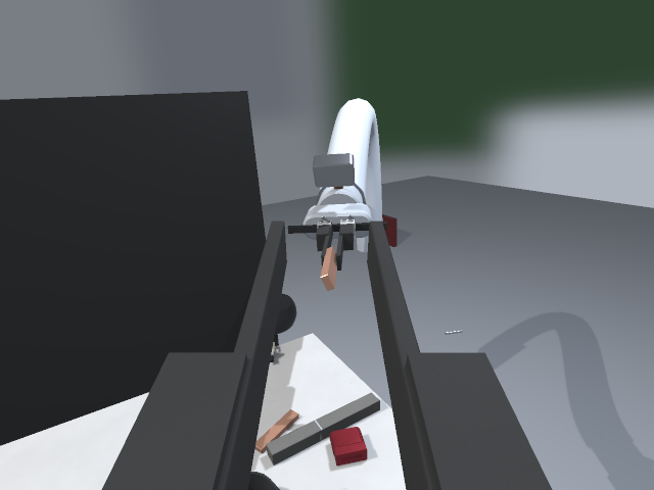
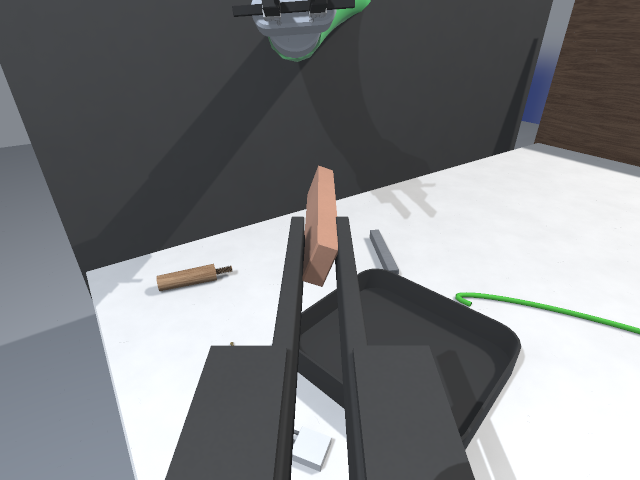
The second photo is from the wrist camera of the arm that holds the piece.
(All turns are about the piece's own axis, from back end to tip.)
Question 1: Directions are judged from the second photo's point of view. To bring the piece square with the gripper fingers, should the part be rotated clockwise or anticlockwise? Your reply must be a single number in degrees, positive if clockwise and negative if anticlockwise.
-20.2
